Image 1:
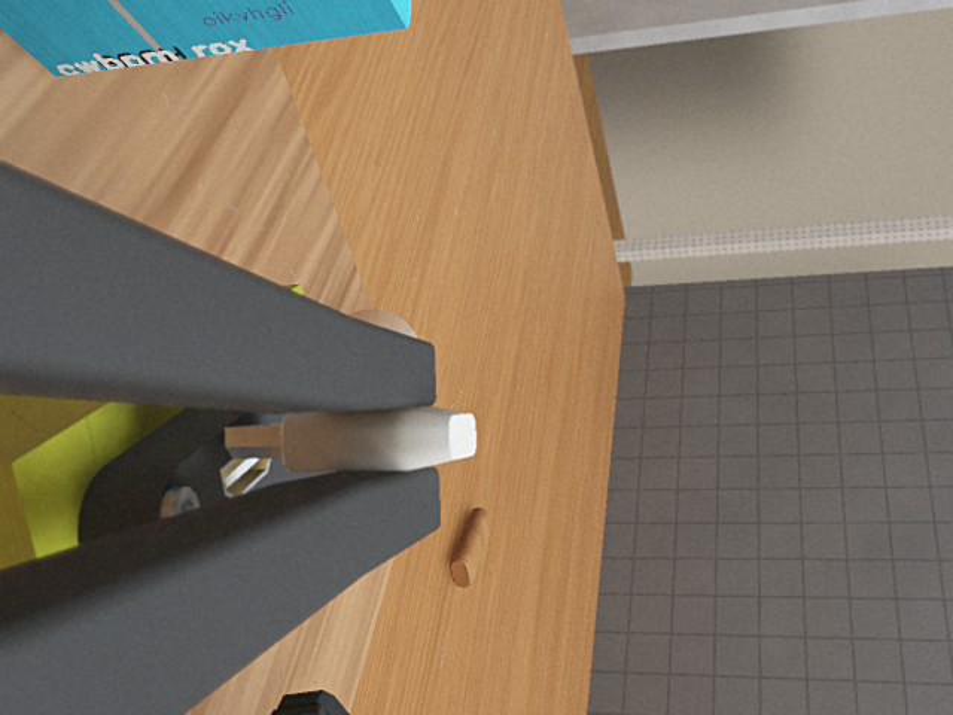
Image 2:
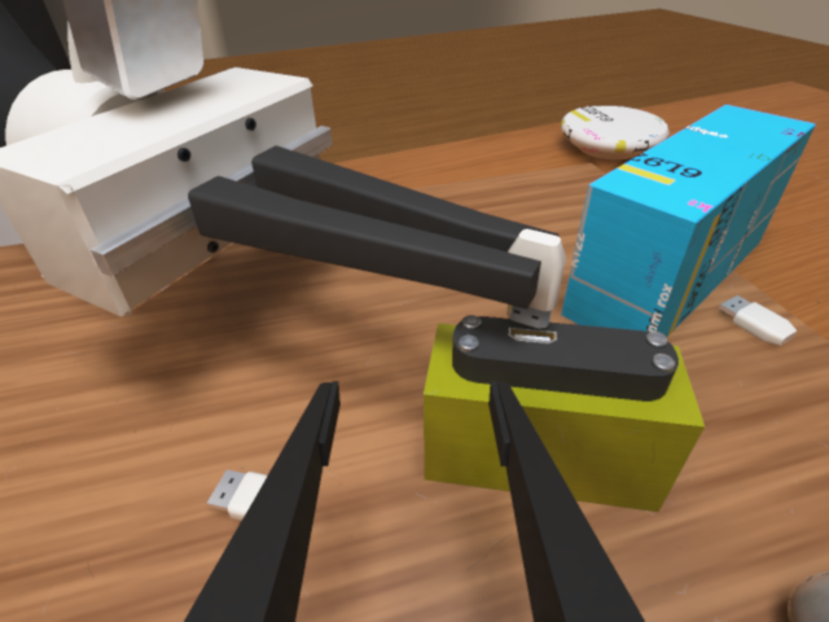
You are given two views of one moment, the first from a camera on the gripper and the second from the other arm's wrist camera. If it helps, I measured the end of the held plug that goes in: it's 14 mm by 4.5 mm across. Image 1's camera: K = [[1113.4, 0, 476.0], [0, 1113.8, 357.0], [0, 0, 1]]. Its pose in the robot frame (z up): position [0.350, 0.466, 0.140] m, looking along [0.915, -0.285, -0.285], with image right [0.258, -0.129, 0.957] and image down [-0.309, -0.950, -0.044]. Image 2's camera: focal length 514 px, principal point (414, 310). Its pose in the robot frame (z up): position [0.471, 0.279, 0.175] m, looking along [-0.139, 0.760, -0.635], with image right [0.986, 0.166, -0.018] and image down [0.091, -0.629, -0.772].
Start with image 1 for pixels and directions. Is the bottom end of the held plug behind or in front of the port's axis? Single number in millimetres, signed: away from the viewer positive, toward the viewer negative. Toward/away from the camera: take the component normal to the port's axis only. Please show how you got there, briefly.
Image 1: leading end at (248, 441), port at (248, 467)
Image 2: leading end at (526, 320), port at (532, 335)
Let g be the gap along the axis, d the offset away from image 1's camera, and s the offset downward in image 1
s ≈ -3.8 mm
In image 1 it looks 0.0 mm out along the axis: 0.88 g + 0.47 d + 0.01 s = 0.0
In image 2 it looks -2.7 mm across the axis (right is positive): 0.96 d - 0.27 s = -2.7
Solving: g = 2.1 mm, d = -3.9 mm
So: -3.9
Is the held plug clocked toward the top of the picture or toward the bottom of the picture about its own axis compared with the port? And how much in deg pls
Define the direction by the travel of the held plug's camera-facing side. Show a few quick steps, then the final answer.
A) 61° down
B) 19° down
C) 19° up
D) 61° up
Across its leading end, its midline runs from (248, 425) to (249, 457)
Matched to the port, that would run from (245, 426) to (251, 456)
So it's rolled about 19° toward the top of the picture
So: C
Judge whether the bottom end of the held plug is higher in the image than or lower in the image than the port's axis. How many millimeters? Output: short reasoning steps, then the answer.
Leading end at (248, 441), port at (248, 467)
Gap along the axis ≈ 2.1 mm
Pushed straight in, it lands at (235, 441)
Its miss has a component of 26.0 px toward the top of the picture
Scale that way ≈ 6.92 px/mm
Offset = 26.0 / 6.92 = 3.8 mm
So: 3.8 mm higher
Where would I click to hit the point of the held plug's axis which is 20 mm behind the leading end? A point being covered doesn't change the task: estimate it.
(378, 438)
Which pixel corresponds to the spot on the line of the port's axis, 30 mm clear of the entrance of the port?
(442, 464)
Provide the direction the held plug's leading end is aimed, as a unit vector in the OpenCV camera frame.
[-0.96, 0.04, 0.28]
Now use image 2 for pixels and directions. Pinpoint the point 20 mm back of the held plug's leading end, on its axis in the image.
(534, 271)
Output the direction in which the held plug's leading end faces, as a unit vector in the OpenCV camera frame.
[0.02, 0.77, 0.64]
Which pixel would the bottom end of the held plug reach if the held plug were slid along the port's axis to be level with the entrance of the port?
(525, 325)
